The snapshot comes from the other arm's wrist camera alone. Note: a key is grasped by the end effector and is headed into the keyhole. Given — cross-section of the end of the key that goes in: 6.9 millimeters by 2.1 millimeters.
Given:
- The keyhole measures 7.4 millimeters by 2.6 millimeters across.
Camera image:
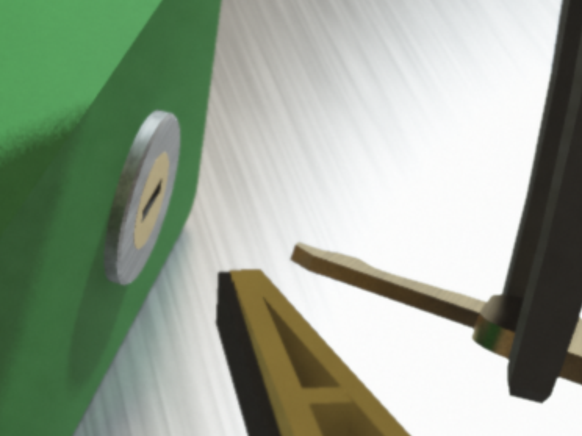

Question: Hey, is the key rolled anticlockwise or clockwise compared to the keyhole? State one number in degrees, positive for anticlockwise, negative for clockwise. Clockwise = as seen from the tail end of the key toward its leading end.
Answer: -28
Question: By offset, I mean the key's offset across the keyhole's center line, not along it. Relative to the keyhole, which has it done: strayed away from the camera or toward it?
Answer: toward
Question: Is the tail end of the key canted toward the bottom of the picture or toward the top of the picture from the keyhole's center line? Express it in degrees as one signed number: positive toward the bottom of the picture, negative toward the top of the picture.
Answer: 4
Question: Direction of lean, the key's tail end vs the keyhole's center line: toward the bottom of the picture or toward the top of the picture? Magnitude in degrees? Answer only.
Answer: 4 degrees down
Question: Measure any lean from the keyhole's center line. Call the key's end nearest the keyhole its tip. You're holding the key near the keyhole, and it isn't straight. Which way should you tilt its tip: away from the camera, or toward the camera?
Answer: toward
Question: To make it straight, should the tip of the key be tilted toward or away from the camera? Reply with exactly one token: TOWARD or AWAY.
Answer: TOWARD
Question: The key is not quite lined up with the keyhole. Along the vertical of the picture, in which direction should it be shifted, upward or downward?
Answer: Upward
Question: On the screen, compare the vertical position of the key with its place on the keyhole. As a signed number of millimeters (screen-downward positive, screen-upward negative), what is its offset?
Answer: +1.2 mm
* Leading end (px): (294, 250)
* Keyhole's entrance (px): (151, 201)
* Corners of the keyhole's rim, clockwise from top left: (161, 176), (160, 192), (140, 225), (142, 210)
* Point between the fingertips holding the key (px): (517, 360)
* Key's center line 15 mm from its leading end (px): (413, 292)
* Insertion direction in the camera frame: [-0.91, -0.28, 0.31]
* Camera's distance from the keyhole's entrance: 17.1 cm
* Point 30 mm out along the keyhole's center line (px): (383, 264)
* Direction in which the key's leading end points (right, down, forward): [-0.86, -0.34, 0.38]
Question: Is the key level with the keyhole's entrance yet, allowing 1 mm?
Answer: No
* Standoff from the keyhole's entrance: 19.5 mm
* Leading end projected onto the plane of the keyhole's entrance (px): (144, 209)
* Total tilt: 6 degrees
